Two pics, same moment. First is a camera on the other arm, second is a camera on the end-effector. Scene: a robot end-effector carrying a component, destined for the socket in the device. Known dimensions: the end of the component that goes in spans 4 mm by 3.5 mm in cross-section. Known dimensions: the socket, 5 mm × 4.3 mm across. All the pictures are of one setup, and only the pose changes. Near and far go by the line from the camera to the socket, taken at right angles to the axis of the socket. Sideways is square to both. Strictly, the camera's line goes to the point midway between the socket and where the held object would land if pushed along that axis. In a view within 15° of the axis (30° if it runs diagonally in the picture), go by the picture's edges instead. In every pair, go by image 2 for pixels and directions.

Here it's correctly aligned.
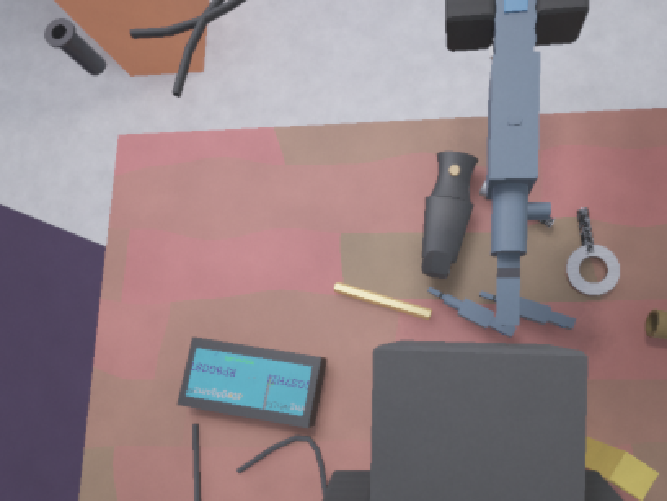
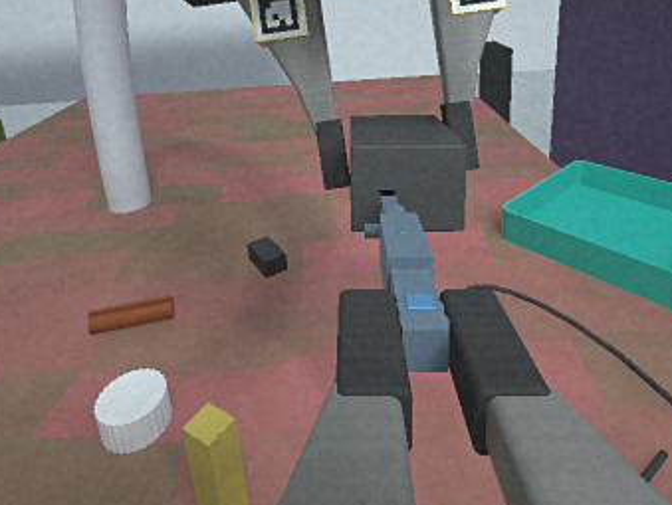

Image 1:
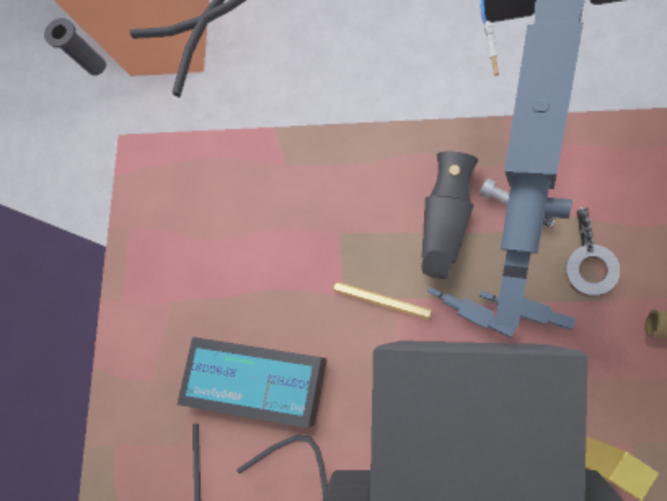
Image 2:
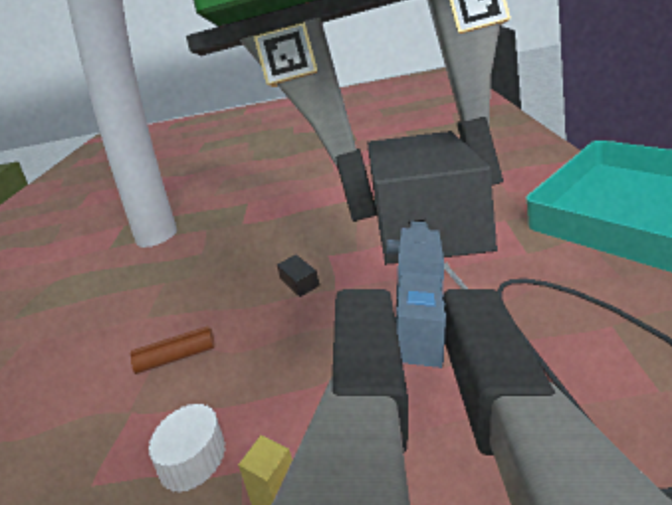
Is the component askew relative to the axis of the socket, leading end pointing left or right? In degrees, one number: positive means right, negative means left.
5.1
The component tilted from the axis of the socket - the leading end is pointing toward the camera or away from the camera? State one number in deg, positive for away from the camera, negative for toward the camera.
9.8
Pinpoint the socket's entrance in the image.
[416, 225]
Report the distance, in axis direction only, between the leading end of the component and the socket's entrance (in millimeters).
3.7 mm

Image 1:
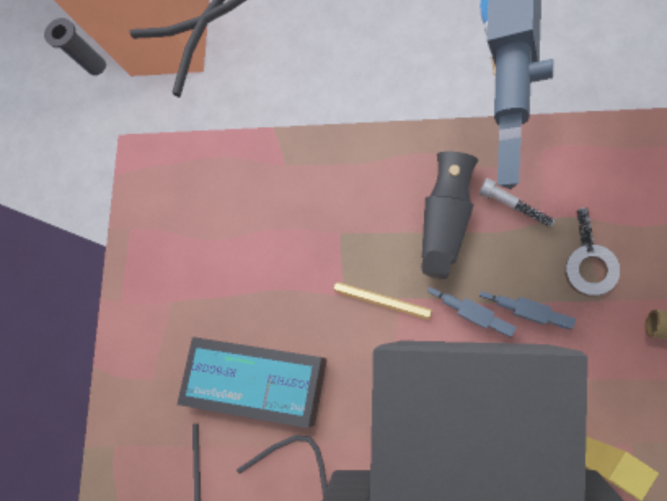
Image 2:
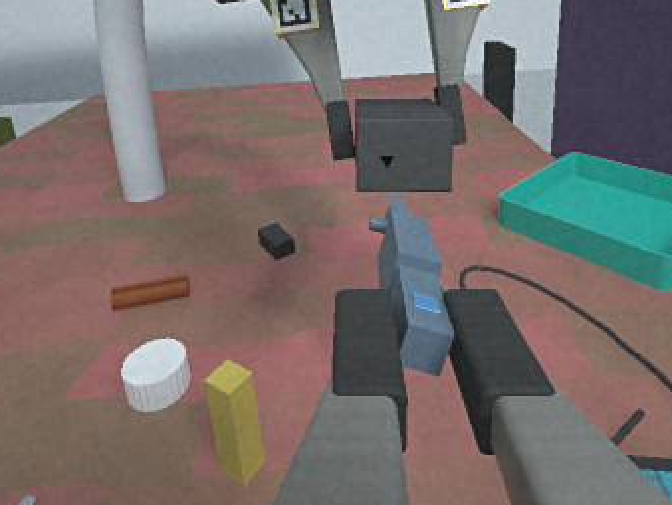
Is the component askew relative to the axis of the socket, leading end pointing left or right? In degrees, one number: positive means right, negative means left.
0.9
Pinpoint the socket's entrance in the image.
[386, 161]
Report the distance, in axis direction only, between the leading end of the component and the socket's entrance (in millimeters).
29.6 mm
